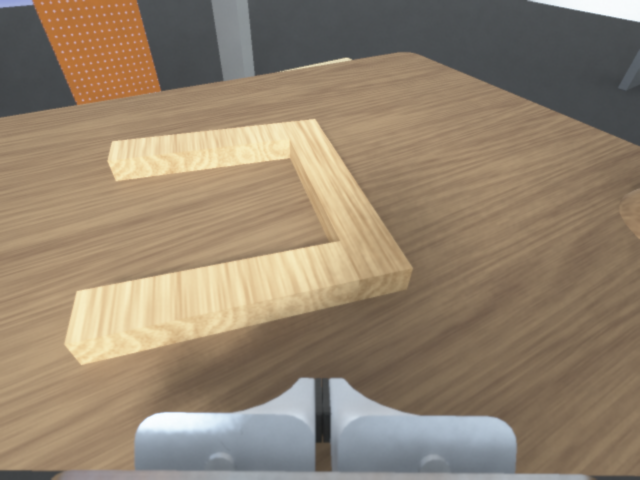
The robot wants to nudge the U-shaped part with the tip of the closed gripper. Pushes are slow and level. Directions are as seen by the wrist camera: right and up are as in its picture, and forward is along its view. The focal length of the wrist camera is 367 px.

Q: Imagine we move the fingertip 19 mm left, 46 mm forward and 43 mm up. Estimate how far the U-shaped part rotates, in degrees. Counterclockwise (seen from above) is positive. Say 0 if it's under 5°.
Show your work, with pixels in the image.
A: The push goes from (321, 390) to (275, 243).
In the image, it goes mostly up.
The center of mass is at (262, 198).
The push's line passes through the center of mass.
Pushing up, through the center of mass, slides it with almost no turn.
Answer: 0
